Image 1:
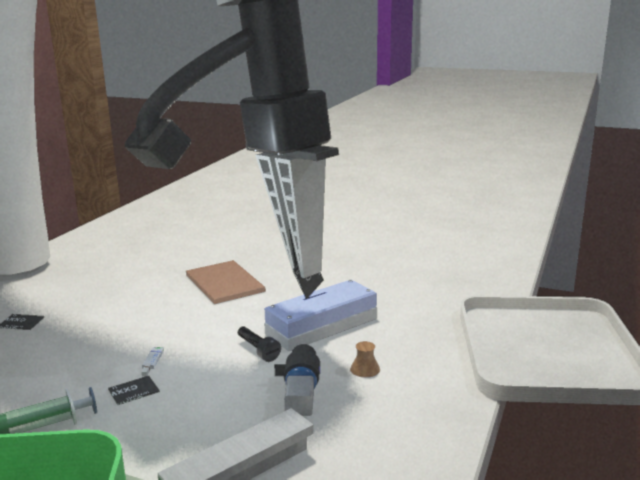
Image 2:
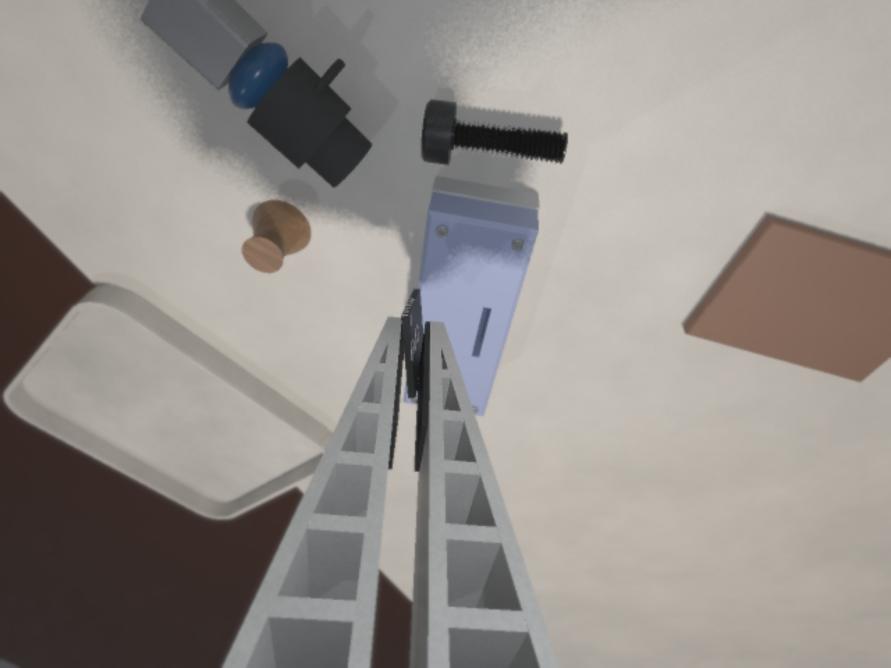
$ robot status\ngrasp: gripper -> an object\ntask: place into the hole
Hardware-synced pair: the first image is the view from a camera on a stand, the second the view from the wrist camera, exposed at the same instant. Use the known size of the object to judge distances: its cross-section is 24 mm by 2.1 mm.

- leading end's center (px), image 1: (315, 289)
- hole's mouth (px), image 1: (315, 296)
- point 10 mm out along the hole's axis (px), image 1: (314, 285)
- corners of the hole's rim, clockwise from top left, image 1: (302, 299), (325, 291), (327, 292), (304, 300)
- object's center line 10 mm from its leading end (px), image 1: (311, 280)
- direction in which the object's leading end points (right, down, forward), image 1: [0.33, 0.76, 0.55]
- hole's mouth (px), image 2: (481, 333)
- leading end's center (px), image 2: (419, 324)
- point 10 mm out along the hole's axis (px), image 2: (479, 351)
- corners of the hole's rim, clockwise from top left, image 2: (483, 307), (491, 308), (479, 357), (471, 356)
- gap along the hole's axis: 19.1 mm
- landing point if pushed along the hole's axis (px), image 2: (427, 290)
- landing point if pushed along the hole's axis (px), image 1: (315, 310)
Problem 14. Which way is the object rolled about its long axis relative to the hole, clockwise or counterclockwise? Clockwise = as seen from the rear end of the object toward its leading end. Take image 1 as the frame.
counterclockwise
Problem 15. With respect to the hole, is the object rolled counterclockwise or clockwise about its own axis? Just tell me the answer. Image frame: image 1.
counterclockwise
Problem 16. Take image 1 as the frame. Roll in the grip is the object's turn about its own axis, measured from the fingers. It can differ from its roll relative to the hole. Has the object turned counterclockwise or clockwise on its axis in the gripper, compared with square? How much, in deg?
counterclockwise, 11°
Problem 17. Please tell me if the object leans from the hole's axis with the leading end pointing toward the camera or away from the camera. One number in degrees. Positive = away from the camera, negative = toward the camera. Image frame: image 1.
14
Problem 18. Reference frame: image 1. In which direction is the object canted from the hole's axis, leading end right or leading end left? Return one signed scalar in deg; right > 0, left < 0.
19
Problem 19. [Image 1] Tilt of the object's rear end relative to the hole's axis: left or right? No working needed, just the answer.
left
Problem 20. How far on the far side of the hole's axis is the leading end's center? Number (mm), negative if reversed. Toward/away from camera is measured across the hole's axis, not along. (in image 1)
-27.3
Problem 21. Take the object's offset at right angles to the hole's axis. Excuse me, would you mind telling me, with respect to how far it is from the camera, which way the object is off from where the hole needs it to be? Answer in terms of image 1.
Too near the camera
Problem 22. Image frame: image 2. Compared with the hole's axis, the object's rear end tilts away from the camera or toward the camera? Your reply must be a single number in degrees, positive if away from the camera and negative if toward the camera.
-23
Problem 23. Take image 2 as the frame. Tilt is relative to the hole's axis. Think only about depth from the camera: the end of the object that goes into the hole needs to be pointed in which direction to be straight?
Toward the camera
